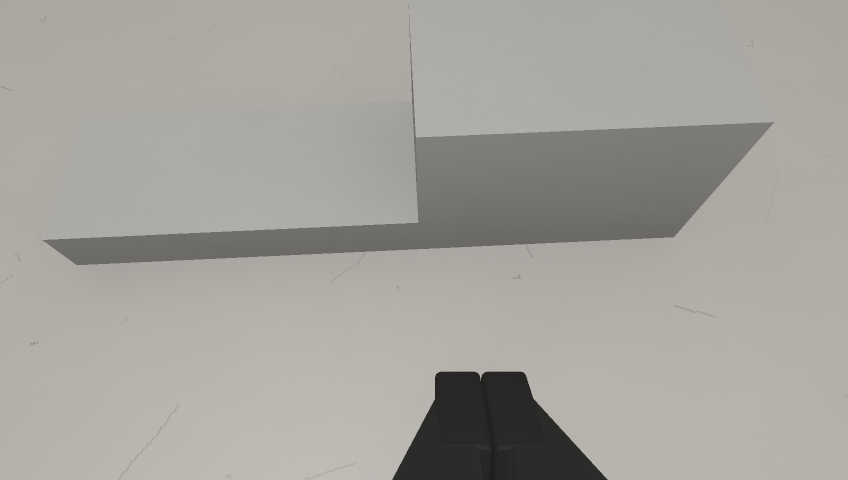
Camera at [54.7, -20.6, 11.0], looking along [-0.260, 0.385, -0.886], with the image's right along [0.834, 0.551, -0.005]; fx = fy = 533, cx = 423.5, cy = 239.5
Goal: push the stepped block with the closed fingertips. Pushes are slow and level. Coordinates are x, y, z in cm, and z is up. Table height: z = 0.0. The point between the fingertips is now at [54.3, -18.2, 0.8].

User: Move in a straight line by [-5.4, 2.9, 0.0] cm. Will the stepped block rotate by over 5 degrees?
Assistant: Yes.
